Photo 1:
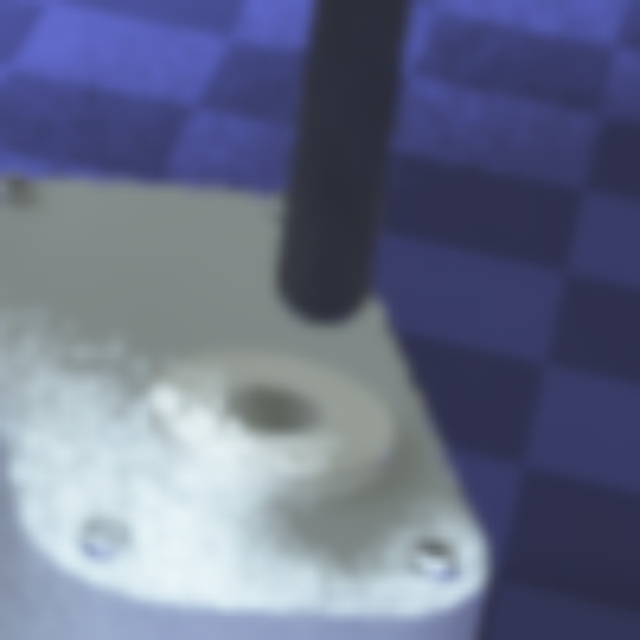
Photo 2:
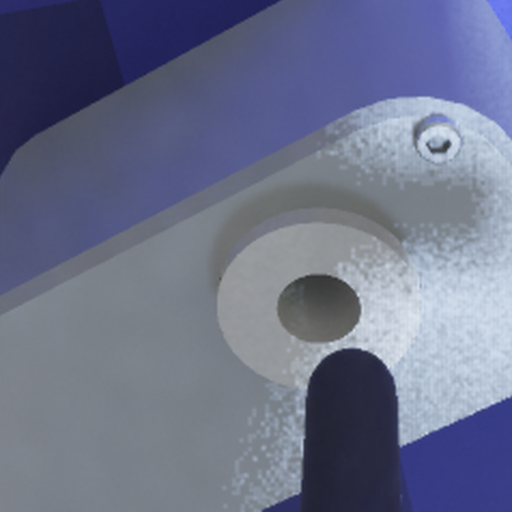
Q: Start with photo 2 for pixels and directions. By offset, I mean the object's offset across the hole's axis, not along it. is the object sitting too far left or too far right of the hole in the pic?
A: too far right
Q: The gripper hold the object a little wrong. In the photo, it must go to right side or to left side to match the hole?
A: Left side
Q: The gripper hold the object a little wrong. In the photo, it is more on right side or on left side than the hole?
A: Right side
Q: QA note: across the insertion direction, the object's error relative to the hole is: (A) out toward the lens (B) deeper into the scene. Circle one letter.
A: A
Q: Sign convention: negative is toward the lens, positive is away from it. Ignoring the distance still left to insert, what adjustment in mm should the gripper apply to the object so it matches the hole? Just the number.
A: 3
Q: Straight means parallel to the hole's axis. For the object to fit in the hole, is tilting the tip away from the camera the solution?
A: Yes
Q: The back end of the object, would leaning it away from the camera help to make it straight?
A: No
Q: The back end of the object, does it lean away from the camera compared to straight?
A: Yes
